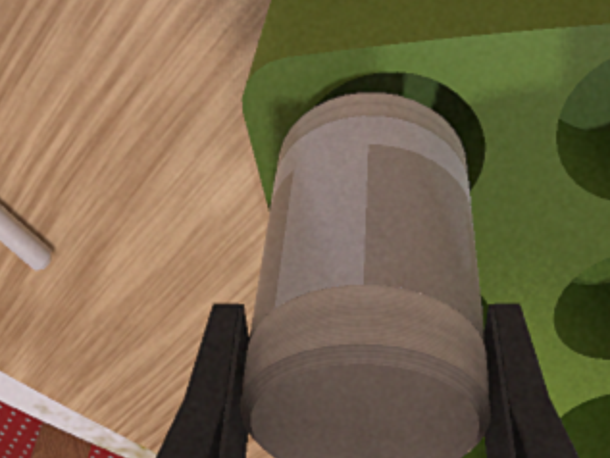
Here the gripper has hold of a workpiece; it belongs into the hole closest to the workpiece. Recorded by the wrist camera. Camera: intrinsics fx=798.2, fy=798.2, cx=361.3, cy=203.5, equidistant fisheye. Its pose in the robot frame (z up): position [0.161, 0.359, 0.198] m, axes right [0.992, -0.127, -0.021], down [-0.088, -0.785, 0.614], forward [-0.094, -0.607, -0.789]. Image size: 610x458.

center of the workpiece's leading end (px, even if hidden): [372, 164]
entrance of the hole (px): [392, 154]
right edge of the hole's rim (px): [485, 154]
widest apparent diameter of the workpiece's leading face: 166 px
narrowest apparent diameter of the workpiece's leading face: 129 px
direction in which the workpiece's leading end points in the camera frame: [0.03, -0.67, 0.74]
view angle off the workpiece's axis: 39.0°
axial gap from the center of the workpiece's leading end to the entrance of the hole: 6.5 mm
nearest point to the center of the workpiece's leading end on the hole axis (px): [392, 171]
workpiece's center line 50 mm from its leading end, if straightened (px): [369, 339]
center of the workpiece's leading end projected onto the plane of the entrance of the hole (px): [372, 147]
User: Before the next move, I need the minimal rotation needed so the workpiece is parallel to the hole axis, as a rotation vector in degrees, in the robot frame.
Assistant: [-4, 1, 0]
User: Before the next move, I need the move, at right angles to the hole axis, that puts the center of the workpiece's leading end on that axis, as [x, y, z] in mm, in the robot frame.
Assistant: [4.1, -2.2, 0.0]
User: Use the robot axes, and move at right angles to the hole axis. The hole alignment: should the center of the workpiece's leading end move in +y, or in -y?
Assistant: -y
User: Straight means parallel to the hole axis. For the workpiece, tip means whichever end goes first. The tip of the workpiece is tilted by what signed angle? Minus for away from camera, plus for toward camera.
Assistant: +4.0°
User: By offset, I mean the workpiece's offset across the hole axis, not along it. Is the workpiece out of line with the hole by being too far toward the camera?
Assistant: Yes
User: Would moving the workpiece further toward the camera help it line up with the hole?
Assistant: No
